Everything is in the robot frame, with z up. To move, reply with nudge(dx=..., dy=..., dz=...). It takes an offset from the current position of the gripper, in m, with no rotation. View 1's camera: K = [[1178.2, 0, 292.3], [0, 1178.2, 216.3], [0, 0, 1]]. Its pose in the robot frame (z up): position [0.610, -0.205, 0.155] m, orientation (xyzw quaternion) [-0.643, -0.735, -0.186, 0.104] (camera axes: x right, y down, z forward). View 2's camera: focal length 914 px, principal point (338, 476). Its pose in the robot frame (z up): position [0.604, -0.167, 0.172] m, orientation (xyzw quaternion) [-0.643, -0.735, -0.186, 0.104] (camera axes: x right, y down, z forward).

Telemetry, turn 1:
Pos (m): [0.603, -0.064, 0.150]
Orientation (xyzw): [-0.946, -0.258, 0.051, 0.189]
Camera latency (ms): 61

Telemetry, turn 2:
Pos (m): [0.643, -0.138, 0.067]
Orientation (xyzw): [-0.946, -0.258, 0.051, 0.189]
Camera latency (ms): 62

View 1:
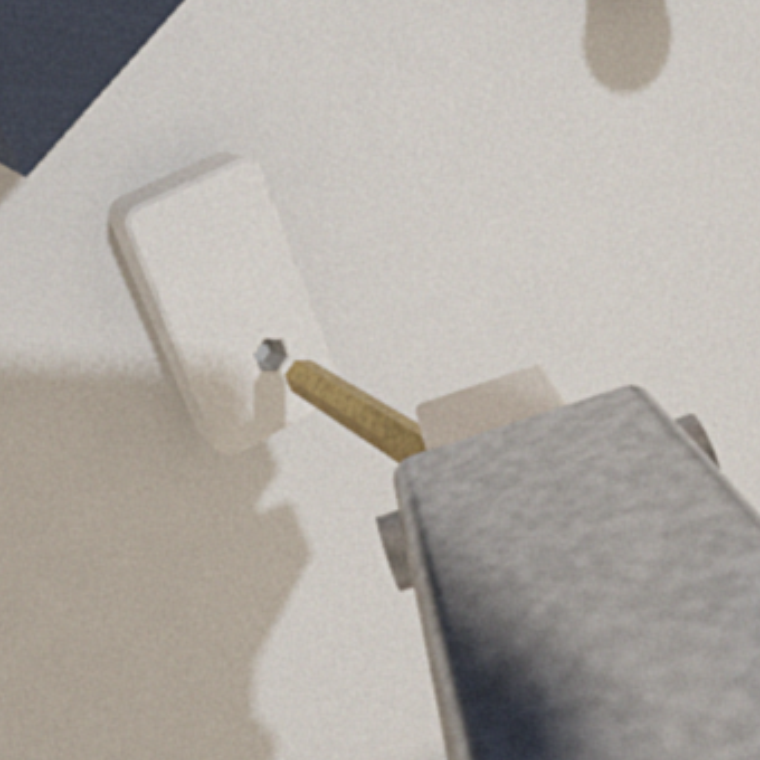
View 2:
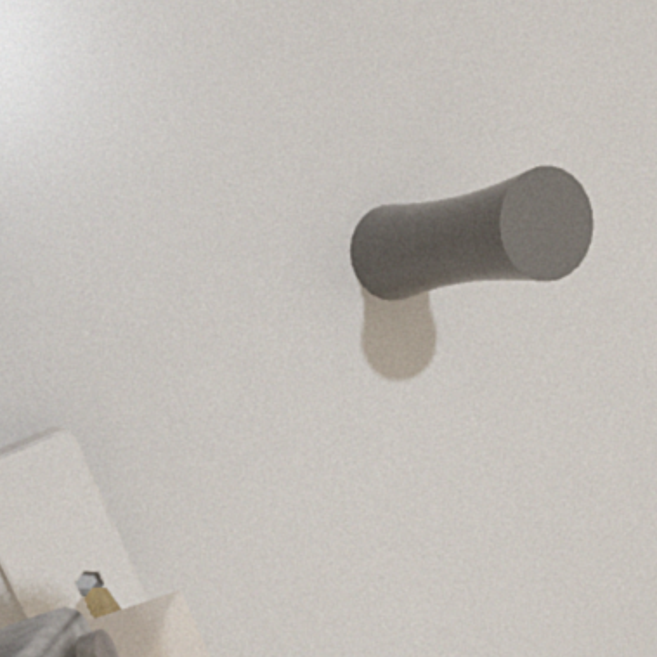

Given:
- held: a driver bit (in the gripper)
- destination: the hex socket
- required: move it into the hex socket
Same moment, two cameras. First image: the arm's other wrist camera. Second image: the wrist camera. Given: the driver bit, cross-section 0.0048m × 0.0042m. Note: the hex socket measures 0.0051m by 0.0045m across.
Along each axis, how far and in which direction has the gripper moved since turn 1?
[0.040, -0.074, -0.083]
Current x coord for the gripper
0.643 m
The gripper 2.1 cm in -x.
nudge(dx=-0.021, dy=0.000, dz=0.000)
